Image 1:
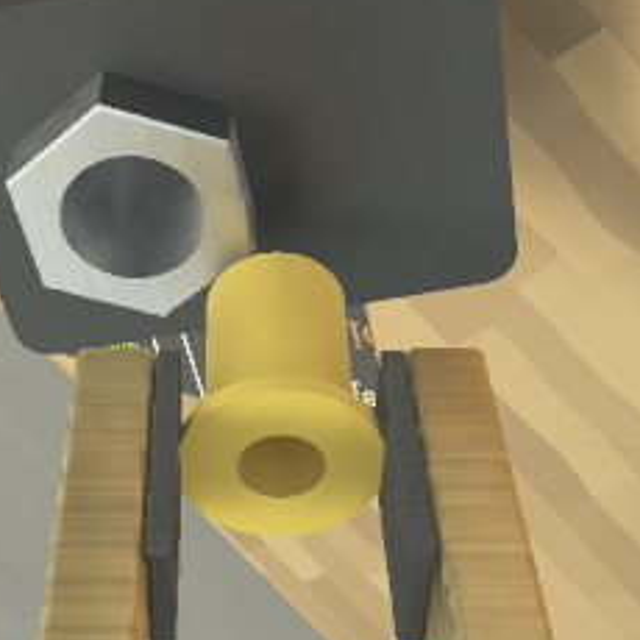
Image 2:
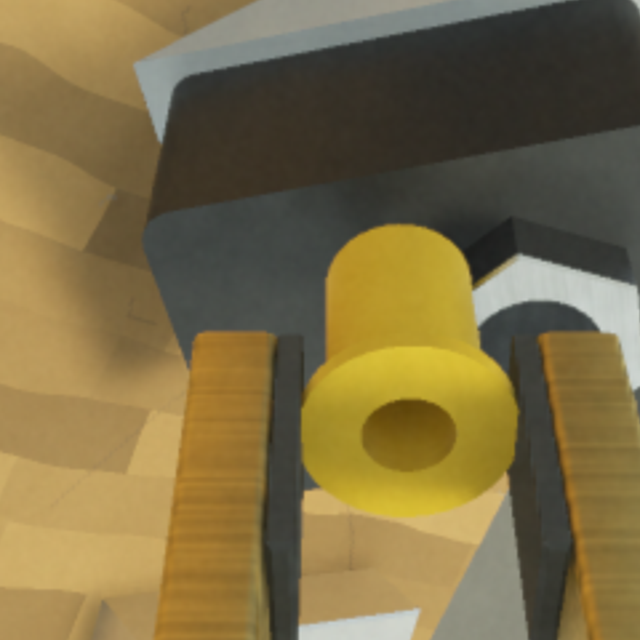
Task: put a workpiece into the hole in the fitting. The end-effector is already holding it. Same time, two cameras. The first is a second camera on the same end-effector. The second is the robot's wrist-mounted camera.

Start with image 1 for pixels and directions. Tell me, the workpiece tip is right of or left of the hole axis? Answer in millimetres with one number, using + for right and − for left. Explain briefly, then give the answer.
Leading end at (275, 306), hole at (132, 219)
Gap along the axis ≈ 1.3 mm
Pushed straight in, it lands at (275, 299)
Its miss has a component of 144.3 px right
Scale that way ≈ 9.51 px/mm
Offset = 144.3 / 9.51 = 15.2 mm
Final answer: 15.2
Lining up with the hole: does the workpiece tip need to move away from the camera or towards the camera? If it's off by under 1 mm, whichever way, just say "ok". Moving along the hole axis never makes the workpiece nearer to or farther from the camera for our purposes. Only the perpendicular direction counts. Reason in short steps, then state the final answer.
Image 1: leading end at (275, 306), hole at (132, 219)
Image 2: leading end at (398, 286), hole at (534, 355)
Let g be the gap along the axis, d the offset away from image 1's camera, and s the offset to the right in image 1
s ≈ 15.2 mm
In image 1 it looks 7.7 mm out along the axis: 0.56 g + 0.82 d - 0.08 s = 7.7
In image 2 it looks -9.3 mm out along the axis: 0.64 g - 0.75 d - 0.18 s = -9.3
Solving: g = 1.4 mm, d = 9.9 mm
Final answer: towards
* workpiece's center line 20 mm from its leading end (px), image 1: (280, 440)
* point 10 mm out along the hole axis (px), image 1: (127, 277)
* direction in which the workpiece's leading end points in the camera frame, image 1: [0.01, -0.67, 0.74]
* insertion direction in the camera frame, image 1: [0.00, -0.64, 0.77]
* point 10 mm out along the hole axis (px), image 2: (545, 417)
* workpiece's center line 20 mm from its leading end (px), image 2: (407, 410)
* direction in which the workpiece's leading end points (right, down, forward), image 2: [-0.01, -0.60, 0.80]
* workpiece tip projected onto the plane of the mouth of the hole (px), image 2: (398, 278)
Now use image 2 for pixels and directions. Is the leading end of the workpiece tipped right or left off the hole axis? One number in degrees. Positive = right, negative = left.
-1
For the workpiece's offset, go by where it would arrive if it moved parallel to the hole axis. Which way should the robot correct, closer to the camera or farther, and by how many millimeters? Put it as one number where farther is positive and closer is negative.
+12.4 mm
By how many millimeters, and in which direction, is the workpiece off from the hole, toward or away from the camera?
12.4 mm toward the camera
